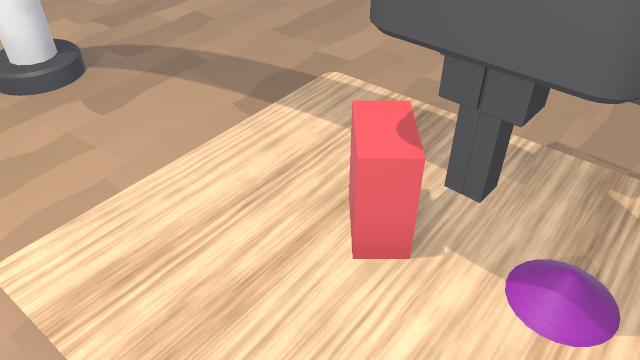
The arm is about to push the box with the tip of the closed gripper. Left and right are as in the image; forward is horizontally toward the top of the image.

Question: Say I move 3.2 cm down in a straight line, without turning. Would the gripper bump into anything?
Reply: No
